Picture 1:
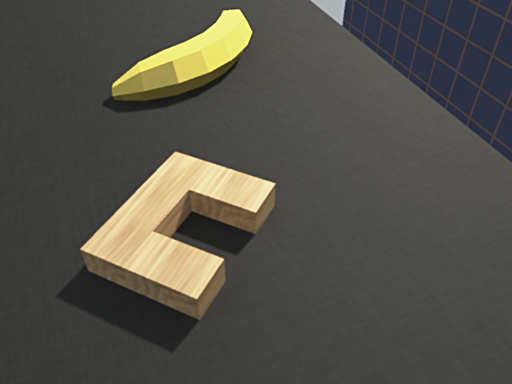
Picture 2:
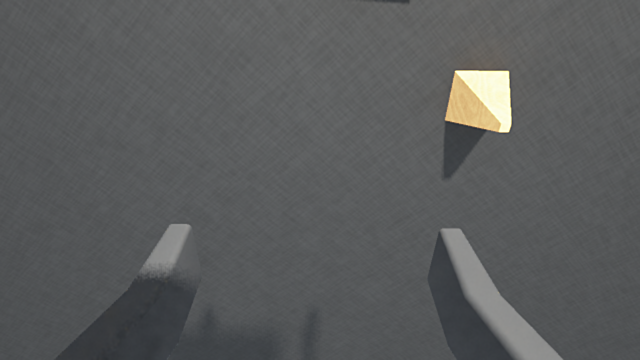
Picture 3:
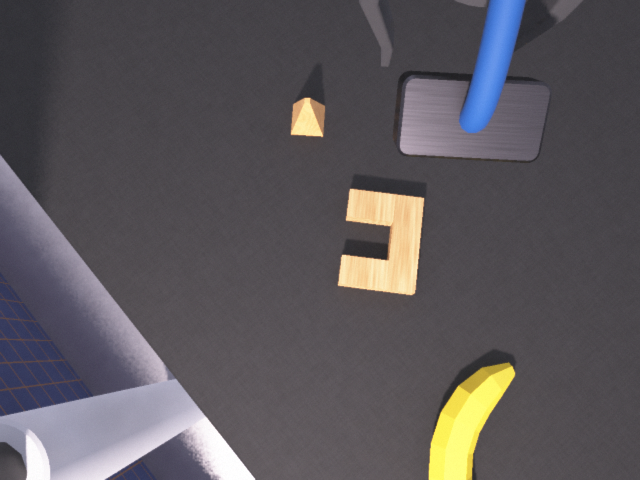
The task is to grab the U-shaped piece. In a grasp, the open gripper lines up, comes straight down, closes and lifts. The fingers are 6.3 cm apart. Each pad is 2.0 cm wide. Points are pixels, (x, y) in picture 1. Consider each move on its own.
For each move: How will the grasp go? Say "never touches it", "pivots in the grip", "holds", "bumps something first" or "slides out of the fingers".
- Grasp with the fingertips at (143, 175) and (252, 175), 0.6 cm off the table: slides out of the fingers
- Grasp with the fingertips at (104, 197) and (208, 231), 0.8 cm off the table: holds
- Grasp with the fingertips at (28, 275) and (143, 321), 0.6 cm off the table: never touches it
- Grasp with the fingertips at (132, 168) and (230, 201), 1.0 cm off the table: bumps something first
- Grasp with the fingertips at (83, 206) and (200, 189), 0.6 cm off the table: bumps something first
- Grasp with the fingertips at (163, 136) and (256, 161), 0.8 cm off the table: never touches it
